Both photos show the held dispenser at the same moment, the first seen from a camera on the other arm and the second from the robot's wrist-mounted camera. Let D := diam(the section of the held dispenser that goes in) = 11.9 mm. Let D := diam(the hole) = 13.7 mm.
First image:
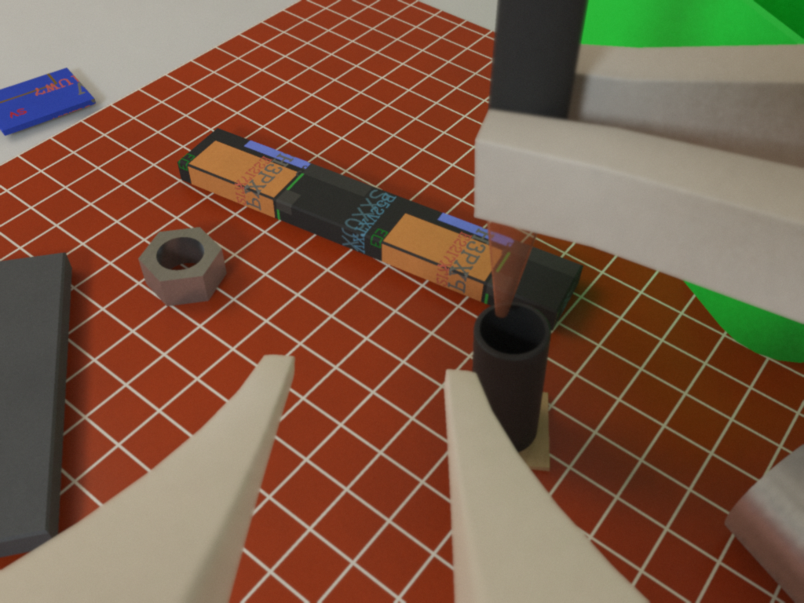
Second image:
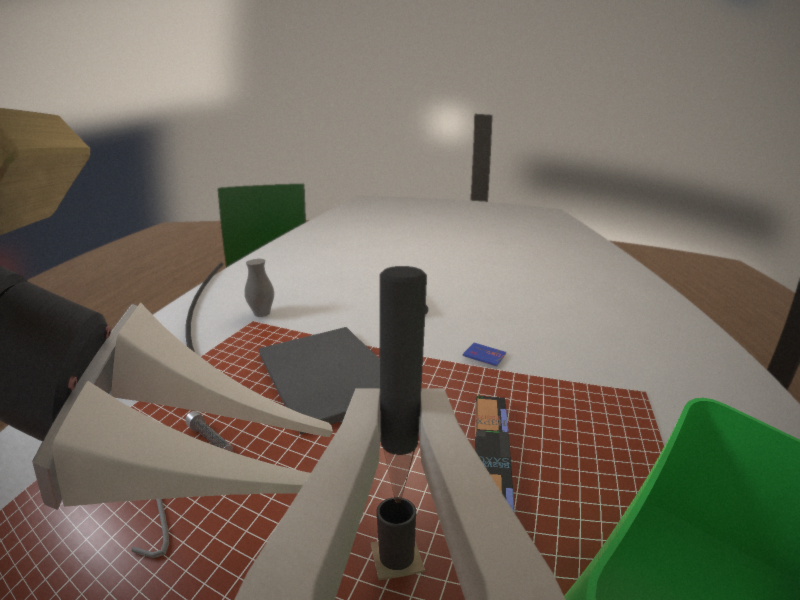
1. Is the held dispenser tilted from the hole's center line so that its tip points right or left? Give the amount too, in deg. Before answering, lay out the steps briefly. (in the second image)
Tip at x=397, y=500
50 mm back along its center line: x=400, y=405
If it were straight, that would be at x=397, y=401
The difference has a component of 2.8 px right
At about 3.09 px/mm, that's 2.8 / 3.09 = 0.9 mm
Its rear end leans asin(0.9 / 50) = 1° that way, so its tip points left
=> left, 1 deg

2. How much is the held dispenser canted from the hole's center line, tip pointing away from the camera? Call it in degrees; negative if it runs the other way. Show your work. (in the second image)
If it were straight, the held dispenser would be seen about 40° from end-on
It's seen about 38° from end-on
Its rear end leans 40 - 38 = 2° towards the camera, so its tip points away from the camera
=> 2

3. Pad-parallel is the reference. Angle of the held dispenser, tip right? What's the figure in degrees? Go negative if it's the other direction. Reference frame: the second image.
-1

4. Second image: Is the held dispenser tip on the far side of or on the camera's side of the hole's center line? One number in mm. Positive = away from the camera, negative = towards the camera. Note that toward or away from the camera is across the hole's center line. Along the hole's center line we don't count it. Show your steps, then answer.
The second image: tip at x=397, y=500, hole at x=396, y=510
The first image: tip at x=501, y=313, hole at x=512, y=329
Let g be the gap along the axis, d the offset away from the second image's camera, and s the offset to the right in the second image
s ≈ 0.6 mm
In the second image it looks 4.2 mm out along the axis: 0.62 g + 0.78 d = 4.2
In the first image it looks -2.5 mm across the axis (right is positive): -0.99 d + 0.16 s = -2.5
Solving: g = 3.5 mm, d = 2.6 mm
=> 2.6
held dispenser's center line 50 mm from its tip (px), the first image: x=528, y=107
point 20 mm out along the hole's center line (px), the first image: x=518, y=261
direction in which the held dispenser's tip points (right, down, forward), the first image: [0.00, 0.68, 0.74]
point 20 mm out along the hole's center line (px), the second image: x=396, y=478
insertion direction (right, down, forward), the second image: [0.00, 0.94, 0.33]
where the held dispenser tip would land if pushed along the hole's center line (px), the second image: x=397, y=506
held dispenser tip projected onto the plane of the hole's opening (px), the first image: x=500, y=324
